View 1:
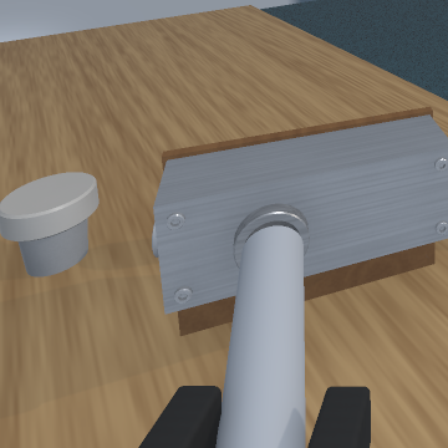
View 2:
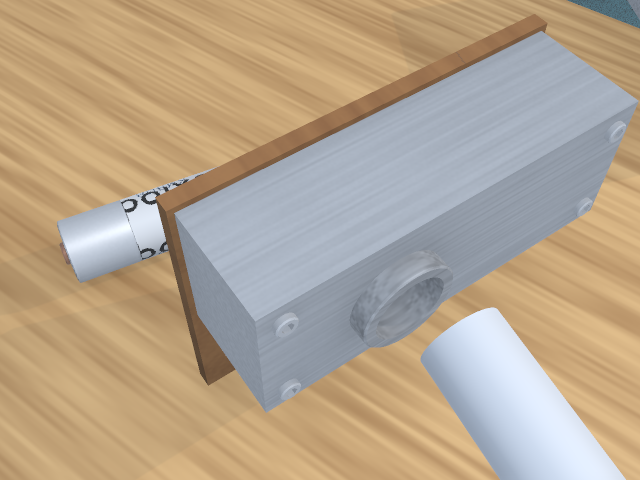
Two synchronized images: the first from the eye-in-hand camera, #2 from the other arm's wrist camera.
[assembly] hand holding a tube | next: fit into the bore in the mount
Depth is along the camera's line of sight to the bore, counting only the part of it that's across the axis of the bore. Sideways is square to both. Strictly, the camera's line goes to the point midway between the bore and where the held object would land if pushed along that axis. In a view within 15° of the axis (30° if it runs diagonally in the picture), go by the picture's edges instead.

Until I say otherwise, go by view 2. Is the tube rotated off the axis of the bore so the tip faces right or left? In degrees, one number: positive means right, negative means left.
7

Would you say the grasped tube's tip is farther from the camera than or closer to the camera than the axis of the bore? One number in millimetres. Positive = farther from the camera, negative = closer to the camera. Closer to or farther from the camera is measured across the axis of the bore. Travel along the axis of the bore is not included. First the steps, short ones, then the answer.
View 2: tip at [459, 336], bore at [410, 309]
View 1: tip at [273, 250], bore at [272, 246]
Let g be the gap along the axis, d the offset away from view 2's camera, and s the offset to the right in view 2
s ≈ 3.4 mm
In view 2 it looks 9.6 mm out along the axis: 0.93 g + 0.37 d = 9.6
In view 1 it looks 1.2 mm out along the axis: 0.57 g + 0.73 d - 0.36 s = 1.2
Solving: g = 13.1 mm, d = -6.9 mm
Answer: -6.9

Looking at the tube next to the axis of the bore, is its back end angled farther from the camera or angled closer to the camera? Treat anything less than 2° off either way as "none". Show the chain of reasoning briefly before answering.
Tip at [459, 336]
20 mm back along its center line: [526, 430]
If it were straight, that would be at [537, 420]
The difference has a component of 1.1 px farther from the camera
At about 1.07 px/mm, that's 1.1 / 1.07 = 1.0 mm
Its back end leans asin(1.0 / 20) = 3° that way, so its tip points closer to the camera
Answer: farther
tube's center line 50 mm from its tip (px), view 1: [261, 435]
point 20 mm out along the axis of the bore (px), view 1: [275, 291]
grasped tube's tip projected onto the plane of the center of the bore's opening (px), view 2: [414, 287]
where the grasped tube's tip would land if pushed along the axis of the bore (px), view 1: [271, 224]

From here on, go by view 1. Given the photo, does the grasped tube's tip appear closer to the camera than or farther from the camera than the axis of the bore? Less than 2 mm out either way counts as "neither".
closer

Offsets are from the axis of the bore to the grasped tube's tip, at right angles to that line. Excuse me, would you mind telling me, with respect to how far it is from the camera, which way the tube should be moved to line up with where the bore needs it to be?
Farther from the camera

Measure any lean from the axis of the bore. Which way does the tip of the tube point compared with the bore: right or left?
Right

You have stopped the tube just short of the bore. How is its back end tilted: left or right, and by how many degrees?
Left, 5°
